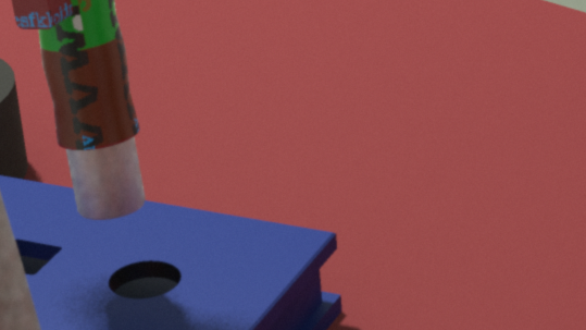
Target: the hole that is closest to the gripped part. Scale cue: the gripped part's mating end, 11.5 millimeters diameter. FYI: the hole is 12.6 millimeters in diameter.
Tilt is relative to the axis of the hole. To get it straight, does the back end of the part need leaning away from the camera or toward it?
Toward the camera

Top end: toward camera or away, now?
away

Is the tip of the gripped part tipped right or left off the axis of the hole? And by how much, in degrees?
3 deg right

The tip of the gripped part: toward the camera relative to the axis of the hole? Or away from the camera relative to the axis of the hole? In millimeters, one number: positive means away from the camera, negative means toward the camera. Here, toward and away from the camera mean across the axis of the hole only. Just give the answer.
-1

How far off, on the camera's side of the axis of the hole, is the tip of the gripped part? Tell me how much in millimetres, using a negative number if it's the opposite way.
1
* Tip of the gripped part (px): (112, 207)
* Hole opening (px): (144, 279)
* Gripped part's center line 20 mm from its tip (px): (91, 94)
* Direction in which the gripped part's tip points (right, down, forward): [0.15, 0.92, 0.37]
